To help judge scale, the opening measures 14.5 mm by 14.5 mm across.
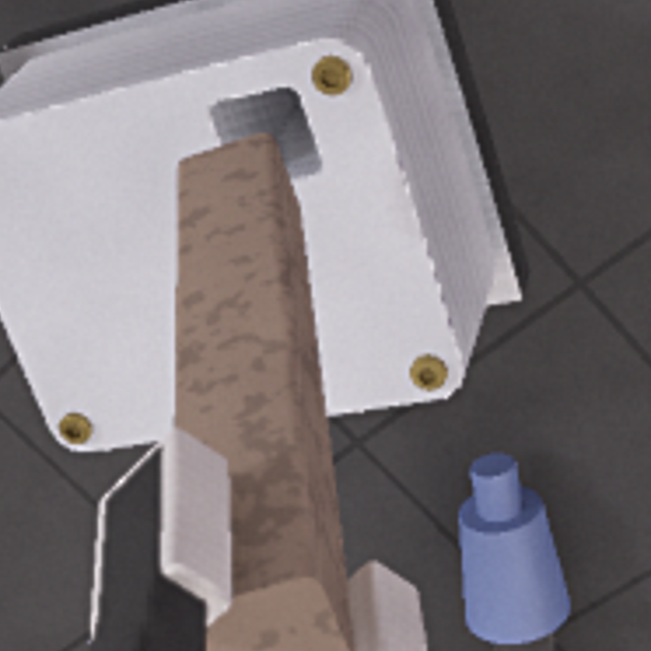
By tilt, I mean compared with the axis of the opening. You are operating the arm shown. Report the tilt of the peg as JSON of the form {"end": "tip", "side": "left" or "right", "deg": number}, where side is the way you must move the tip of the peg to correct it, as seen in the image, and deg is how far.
{"end": "tip", "side": "right", "deg": 17}
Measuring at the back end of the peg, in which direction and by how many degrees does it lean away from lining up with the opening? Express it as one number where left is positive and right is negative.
-17°
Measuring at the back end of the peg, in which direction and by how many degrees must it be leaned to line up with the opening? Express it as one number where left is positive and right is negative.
+17°
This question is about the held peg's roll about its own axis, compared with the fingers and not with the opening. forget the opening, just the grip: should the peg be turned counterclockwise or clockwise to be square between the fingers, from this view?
counterclockwise
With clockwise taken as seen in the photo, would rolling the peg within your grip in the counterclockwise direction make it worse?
No
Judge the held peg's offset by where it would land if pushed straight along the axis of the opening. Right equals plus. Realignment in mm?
-2 mm
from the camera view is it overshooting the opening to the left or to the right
to the right
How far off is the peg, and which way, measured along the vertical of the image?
1 mm toward the top
